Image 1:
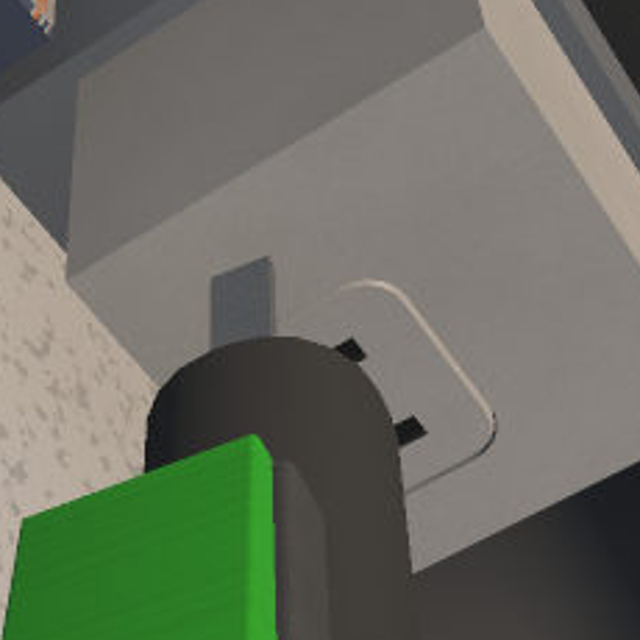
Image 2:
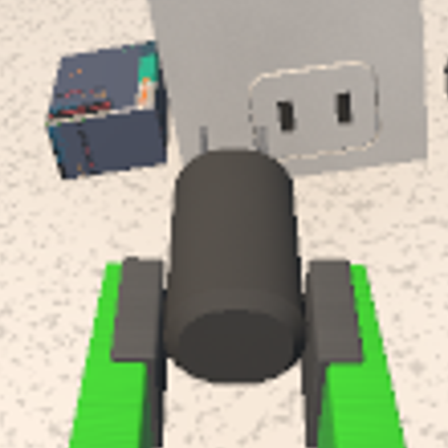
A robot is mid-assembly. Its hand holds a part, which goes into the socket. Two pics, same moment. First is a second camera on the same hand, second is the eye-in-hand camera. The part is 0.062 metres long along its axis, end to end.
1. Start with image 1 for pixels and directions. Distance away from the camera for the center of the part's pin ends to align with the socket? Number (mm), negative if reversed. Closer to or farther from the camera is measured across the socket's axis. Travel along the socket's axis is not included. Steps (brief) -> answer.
Image 1: leading end at [268, 318], socket at [359, 403]
Image 2: leading end at [233, 138], socket at [315, 112]
Let g be the gap along the axis, d the offset away from image 1's camera, and s the offset to the right in image 1
s ≈ -8.6 mm
In image 1 it looks -9.8 mm out along the axis: 0.61 g + 0.79 d + 0.03 s = -9.8
In image 2 it looks -18.4 mm across the axis (right is positive): 0.84 d + 0.54 s = -18.4
Solving: g = 5.6 mm, d = -16.4 mm
Answer: +16.4
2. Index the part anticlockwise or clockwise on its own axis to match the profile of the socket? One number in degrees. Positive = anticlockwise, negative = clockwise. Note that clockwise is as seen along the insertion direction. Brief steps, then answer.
Across its leading end, its midline runs from [240, 329] to [297, 307]
Matched to the socket, that would run from [242, 333] to [294, 303]
So it's rolled about 9° clockwise
Answer: +9
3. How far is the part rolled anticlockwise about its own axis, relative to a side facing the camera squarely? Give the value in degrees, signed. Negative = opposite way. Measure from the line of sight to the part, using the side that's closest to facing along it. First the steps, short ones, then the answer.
Across its leading end, its midline runs from [240, 329] to [297, 307]
Square to the camera, that would run from [237, 319] to [299, 317]
So it's rolled about 23° anticlockwise
Answer: +23
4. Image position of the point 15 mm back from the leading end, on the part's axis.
[270, 405]
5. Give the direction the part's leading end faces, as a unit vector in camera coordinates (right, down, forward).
[0.01, -0.63, 0.78]
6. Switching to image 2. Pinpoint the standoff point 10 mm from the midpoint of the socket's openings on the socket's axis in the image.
[320, 136]
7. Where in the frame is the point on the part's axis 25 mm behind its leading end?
[234, 208]
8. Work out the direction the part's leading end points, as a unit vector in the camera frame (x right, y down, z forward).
[0.01, -0.63, 0.78]
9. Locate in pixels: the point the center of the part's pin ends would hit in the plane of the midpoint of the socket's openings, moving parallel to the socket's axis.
[232, 124]
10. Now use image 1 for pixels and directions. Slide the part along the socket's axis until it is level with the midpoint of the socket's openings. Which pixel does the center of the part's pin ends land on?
[266, 287]
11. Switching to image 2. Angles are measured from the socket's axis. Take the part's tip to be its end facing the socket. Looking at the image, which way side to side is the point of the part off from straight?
Right
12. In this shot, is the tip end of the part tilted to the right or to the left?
It's tilted to the right.
